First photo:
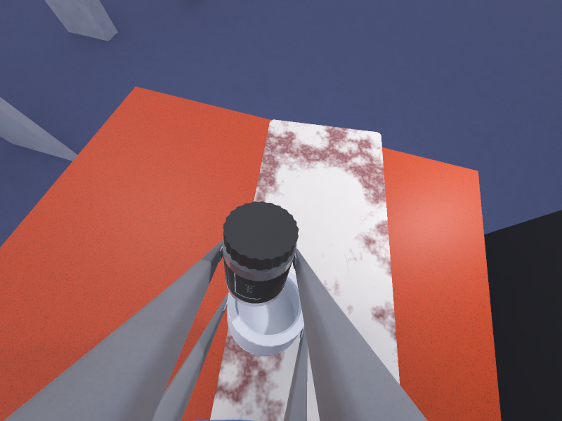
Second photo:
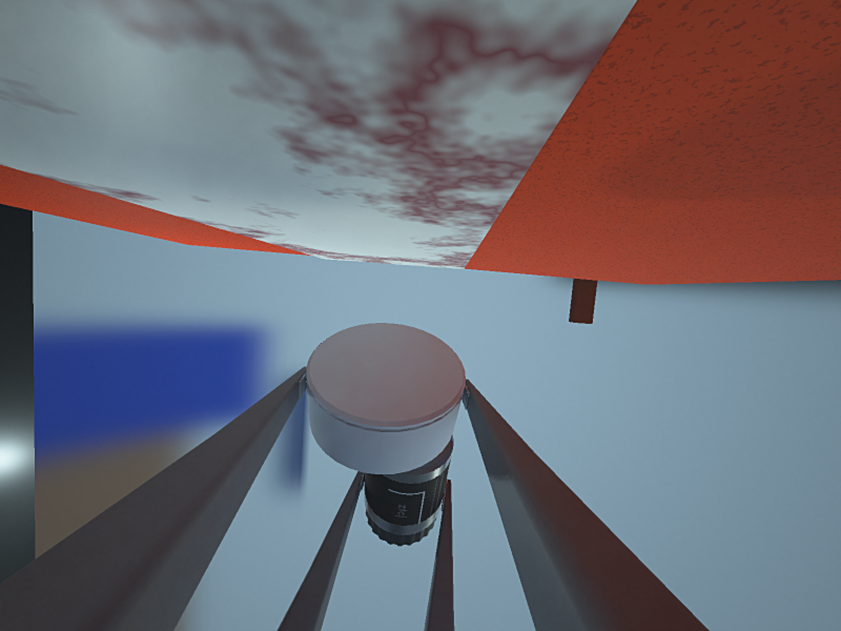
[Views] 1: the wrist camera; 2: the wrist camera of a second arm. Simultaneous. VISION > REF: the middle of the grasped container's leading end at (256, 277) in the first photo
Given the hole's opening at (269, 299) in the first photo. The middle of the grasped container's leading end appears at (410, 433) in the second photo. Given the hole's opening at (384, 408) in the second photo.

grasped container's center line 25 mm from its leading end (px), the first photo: (257, 262)
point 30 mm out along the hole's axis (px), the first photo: (274, 283)
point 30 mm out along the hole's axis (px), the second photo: (381, 446)
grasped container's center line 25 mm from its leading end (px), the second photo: (407, 463)
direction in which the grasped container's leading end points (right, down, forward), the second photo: [0.10, -0.89, -0.44]
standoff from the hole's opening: 22.8 mm
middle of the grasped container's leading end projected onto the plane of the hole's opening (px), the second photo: (415, 405)
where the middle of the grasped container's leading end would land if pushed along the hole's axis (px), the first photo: (253, 290)
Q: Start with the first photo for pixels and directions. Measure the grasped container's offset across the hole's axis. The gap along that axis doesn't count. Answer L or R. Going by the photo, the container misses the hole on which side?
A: L
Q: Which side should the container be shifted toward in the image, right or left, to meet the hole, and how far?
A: Right, 15.9 mm
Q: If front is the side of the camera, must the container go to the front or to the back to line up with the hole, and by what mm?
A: To the front, 5.6 mm.
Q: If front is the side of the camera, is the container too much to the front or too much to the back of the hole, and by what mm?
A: Too much to the back, 5.6 mm.
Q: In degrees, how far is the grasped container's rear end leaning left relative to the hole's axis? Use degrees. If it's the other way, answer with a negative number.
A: 1
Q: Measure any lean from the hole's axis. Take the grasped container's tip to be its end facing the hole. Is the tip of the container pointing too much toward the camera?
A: No
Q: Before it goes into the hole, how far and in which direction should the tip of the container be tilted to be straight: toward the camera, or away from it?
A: 3° toward the camera
